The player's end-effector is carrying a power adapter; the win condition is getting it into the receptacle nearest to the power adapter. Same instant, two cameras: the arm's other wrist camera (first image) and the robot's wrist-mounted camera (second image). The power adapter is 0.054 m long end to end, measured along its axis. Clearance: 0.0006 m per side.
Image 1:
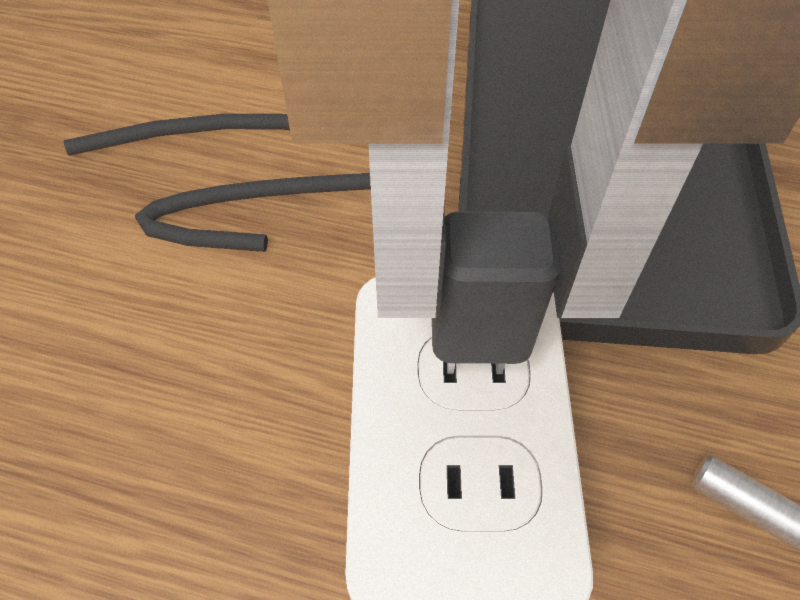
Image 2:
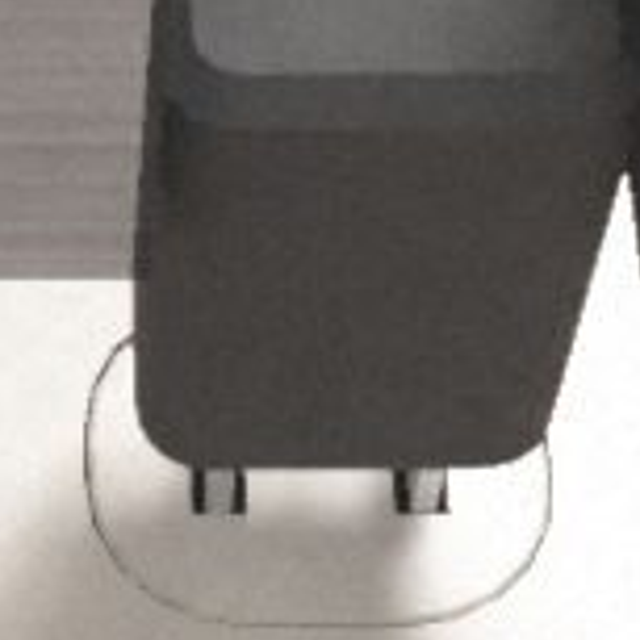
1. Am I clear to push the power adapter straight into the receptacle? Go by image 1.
No. Shift the power adapter 1.3 mm to the near side. Then guide it straight in.
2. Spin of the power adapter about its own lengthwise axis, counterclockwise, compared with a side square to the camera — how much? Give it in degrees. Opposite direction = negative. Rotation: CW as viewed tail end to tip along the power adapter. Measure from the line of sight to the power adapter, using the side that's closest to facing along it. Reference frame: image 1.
14
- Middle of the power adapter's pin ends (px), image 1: [474, 363]
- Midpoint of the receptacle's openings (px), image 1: [473, 368]
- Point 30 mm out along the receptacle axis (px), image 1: [484, 308]
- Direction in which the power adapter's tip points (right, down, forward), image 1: [-0.02, 0.53, 0.85]
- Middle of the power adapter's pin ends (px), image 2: [317, 471]
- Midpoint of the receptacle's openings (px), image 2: [317, 455]
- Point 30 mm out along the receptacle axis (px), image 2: [366, 199]
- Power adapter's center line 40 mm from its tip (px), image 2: [374, 113]
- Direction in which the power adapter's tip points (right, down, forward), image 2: [0.02, 0.53, 0.85]
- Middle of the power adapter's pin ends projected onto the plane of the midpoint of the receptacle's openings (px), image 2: [316, 473]
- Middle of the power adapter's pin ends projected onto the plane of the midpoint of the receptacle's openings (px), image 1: [474, 364]
